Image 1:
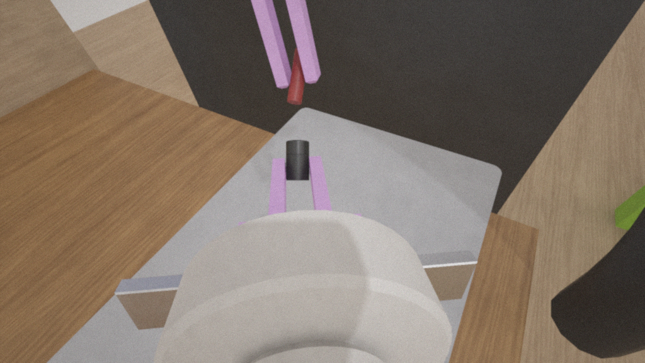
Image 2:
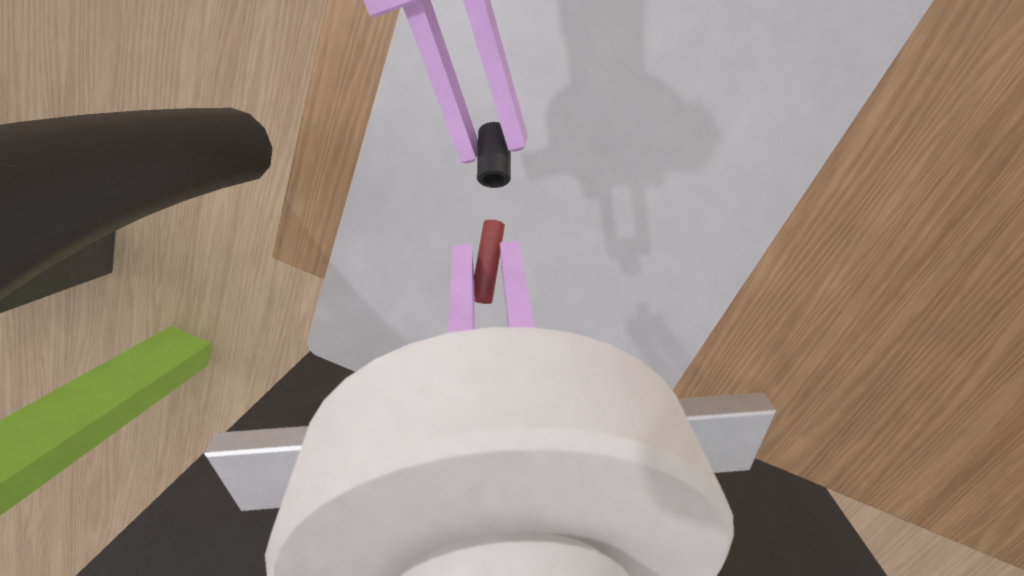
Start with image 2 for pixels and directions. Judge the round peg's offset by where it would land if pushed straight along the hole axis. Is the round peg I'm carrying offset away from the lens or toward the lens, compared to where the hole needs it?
It's offset toward the lens.

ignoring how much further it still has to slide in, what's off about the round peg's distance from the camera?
it's too close

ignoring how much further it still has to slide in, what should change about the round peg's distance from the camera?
make it farther

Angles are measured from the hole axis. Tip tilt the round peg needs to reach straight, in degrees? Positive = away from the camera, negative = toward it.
+3°

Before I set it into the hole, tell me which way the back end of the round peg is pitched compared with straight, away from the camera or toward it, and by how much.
Away from the camera by 3°

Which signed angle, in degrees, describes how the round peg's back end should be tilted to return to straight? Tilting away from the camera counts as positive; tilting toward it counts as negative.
-3°

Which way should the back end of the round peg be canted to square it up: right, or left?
It should be canted right.
